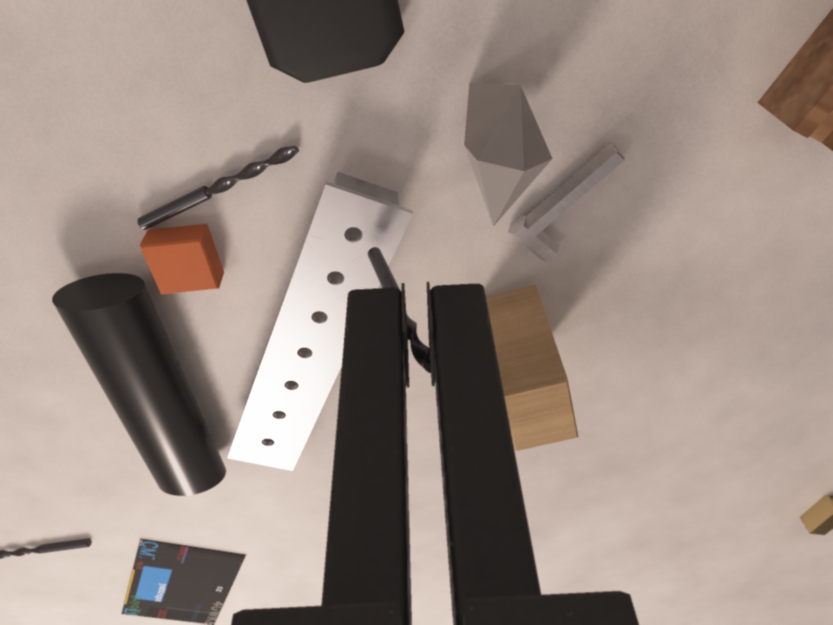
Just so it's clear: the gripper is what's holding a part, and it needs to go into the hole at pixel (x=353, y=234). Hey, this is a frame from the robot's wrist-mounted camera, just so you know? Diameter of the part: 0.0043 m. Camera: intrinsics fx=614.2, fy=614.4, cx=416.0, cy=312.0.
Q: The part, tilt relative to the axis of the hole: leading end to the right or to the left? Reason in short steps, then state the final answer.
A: Leading end at (373, 252)
50 mm back along its center line: (420, 349)
If it were straight, that would be at (374, 369)
The difference has a component of 44.7 px to the right
At about 4.14 px/mm, that's 44.7 / 4.14 = 10.8 mm
Its back end leans asin(10.8 / 50) = 12° that way, so its leading end points to the left
Final answer: Left
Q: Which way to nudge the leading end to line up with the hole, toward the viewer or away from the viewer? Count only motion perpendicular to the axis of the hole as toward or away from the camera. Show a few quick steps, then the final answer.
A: Leading end at (373, 252), hole at (353, 234)
Gap along the axis ≈ 4.1 mm
Pushed straight in, it lands at (373, 245)
Its miss has a component of 9.9 px away from the viewer
Scale that way ≈ 2.75 px/mm
Offset = 9.9 / 2.75 = 3.6 mm
Final answer: Toward
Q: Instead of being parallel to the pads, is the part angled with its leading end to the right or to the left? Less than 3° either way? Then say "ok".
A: Left
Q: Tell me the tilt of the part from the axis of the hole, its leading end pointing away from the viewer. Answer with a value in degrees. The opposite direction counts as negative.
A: 6
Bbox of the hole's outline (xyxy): [345, 227, 361, 241]
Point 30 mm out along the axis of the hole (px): (350, 295)
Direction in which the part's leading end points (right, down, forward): [-0.28, -0.54, 0.79]
